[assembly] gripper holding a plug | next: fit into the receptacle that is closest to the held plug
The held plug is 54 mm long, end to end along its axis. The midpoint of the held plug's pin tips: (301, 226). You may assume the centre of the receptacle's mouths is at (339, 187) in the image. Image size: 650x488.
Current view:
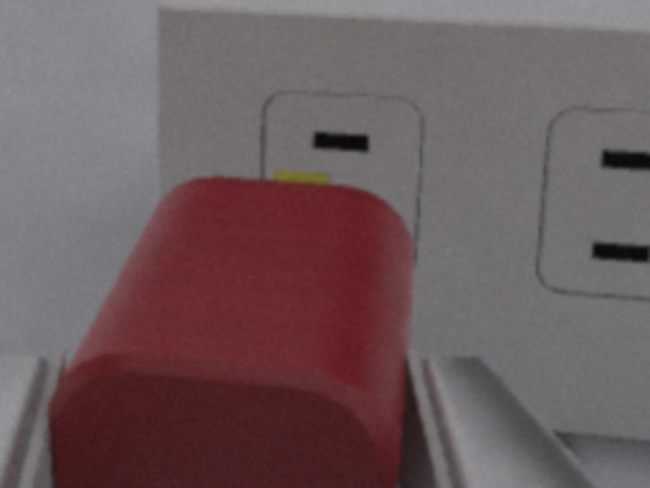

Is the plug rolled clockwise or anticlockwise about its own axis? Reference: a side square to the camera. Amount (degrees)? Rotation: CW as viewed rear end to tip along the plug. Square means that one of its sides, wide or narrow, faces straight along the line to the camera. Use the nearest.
14° anticlockwise

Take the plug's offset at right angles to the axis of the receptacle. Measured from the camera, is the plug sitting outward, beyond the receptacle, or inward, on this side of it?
Inward

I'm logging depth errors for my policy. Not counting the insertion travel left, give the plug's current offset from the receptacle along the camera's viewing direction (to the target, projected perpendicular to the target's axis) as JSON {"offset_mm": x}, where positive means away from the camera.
{"offset_mm": -3}

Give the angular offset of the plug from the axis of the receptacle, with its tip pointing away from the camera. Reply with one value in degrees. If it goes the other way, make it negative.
0

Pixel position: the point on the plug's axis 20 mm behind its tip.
(277, 309)

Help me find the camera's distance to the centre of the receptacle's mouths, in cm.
17.1 cm

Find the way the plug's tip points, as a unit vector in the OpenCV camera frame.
[0.17, -0.32, 0.93]

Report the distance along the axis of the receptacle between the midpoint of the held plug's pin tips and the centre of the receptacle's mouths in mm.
19 mm
